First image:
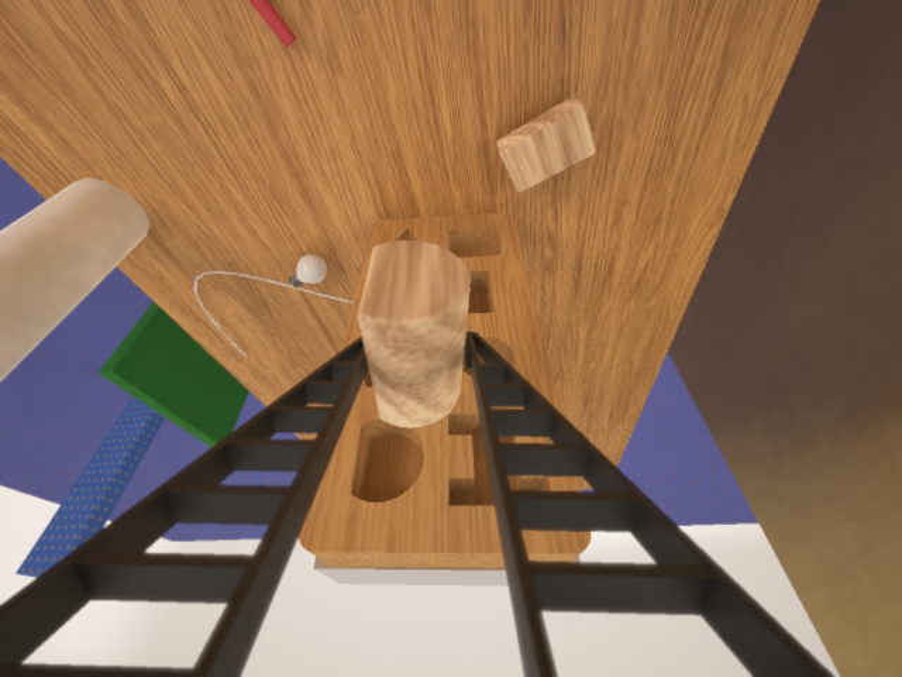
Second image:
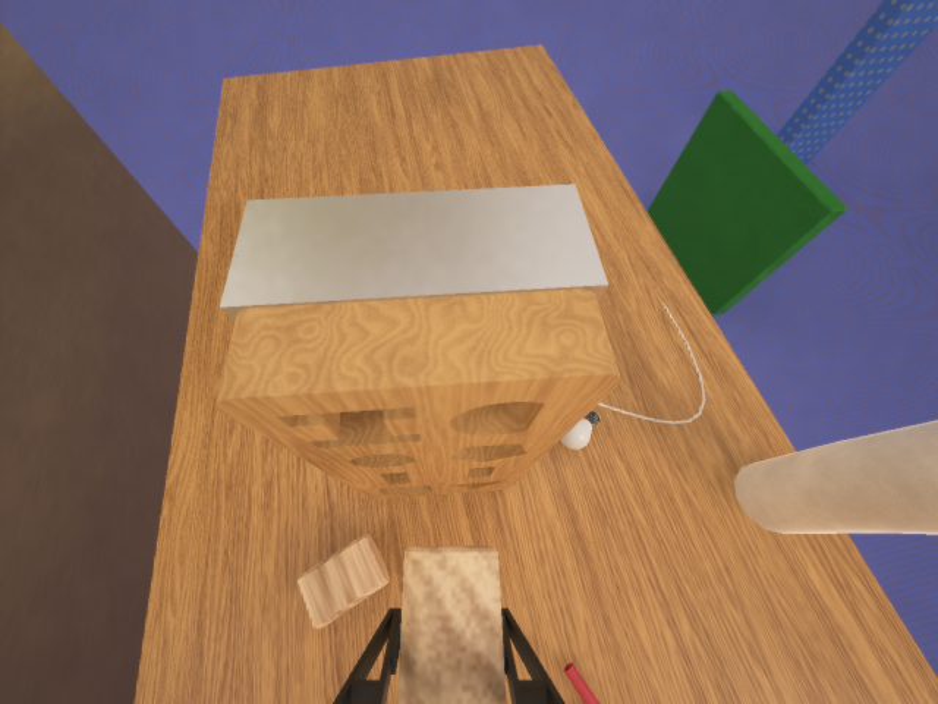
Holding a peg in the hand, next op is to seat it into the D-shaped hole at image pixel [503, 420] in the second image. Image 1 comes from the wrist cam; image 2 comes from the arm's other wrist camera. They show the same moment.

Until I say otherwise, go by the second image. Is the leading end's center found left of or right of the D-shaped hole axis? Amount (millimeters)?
19.3 mm left

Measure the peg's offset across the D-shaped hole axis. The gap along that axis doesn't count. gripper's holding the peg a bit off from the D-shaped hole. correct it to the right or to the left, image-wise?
to the right

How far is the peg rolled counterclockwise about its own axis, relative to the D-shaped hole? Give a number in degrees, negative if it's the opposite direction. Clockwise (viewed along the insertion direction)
0

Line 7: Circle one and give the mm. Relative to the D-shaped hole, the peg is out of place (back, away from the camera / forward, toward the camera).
Back, away from the camera, 10.4 mm

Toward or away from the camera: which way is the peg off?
Away from the camera
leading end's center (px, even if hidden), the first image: [412, 385]
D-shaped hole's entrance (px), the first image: [381, 456]
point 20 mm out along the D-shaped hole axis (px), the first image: [372, 436]
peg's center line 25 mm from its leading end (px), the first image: [409, 343]
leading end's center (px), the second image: [460, 546]
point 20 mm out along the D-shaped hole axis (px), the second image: [511, 478]
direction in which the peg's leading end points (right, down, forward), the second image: [0.00, -0.89, 0.46]
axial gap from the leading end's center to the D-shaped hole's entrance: 38.9 mm
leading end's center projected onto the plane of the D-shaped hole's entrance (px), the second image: [452, 433]
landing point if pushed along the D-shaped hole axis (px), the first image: [422, 431]

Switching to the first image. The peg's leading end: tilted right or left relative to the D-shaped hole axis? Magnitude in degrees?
4 deg left

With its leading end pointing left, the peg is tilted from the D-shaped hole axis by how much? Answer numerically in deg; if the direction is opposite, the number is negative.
4

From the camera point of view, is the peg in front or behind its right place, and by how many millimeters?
Behind, 5.0 mm

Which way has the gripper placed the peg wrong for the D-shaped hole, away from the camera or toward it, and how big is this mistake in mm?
Away from the camera, 5.0 mm.
